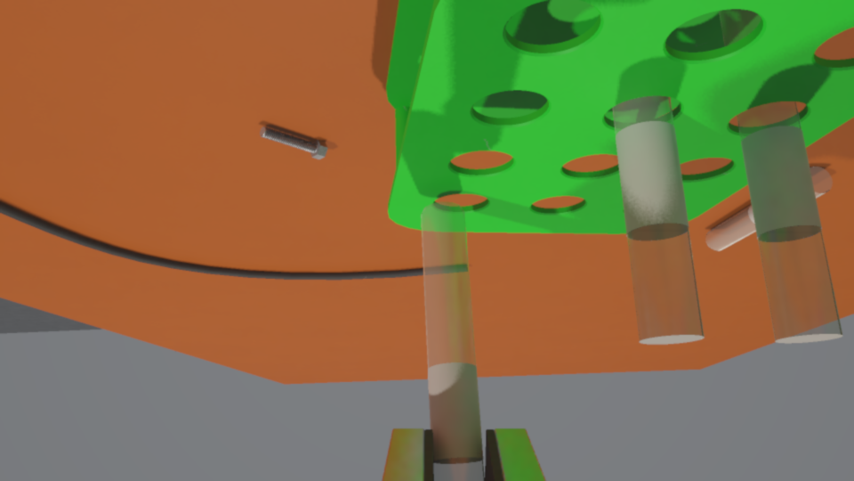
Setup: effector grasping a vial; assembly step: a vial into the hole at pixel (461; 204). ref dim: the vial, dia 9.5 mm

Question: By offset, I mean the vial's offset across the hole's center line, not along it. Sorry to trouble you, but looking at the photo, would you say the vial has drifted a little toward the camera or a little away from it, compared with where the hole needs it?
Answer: toward
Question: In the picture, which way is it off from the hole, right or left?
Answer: left
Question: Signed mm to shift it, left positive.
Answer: -4.2 mm
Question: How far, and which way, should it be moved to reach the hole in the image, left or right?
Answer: 4.2 mm right
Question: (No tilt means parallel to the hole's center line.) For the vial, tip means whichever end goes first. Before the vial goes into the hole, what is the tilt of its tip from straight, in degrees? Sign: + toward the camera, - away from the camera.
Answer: -8°
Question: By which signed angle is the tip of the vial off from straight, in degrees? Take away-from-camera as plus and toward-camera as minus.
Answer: +8°
